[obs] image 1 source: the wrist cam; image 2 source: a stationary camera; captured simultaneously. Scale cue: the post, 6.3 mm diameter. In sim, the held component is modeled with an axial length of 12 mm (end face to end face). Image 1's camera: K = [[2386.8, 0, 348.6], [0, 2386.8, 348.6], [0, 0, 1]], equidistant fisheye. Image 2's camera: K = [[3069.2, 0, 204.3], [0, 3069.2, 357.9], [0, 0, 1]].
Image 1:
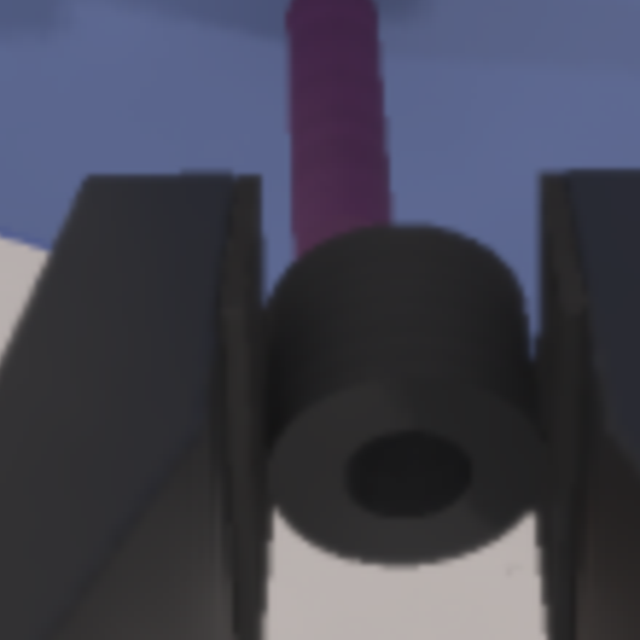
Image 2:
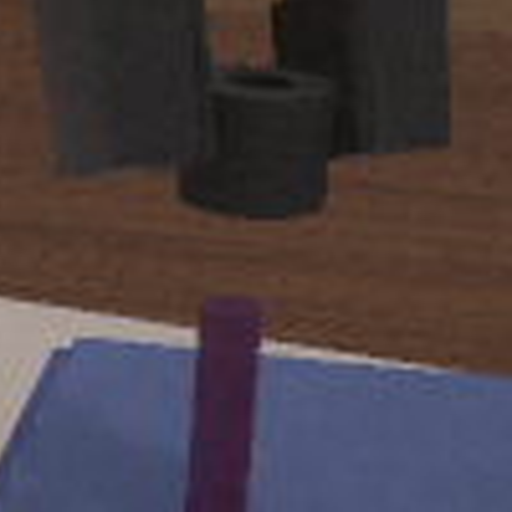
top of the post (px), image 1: (344, 254)
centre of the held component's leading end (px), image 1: (395, 318)
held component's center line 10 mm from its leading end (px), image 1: (405, 445)
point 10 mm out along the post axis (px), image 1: (350, 370)
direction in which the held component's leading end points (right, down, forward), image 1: [-0.04, -0.70, 0.71]
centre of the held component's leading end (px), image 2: (250, 201)
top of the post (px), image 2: (231, 305)
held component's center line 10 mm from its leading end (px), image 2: (258, 103)
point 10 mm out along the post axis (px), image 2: (239, 208)
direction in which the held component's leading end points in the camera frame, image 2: [-0.07, 0.95, 0.30]
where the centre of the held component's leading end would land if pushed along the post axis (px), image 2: (243, 294)
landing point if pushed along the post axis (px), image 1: (387, 206)
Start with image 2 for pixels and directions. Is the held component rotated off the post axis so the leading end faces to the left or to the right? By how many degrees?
0.0°
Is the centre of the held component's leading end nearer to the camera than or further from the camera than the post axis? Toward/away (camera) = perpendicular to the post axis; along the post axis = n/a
further
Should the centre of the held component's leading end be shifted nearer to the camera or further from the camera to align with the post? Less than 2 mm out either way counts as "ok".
nearer
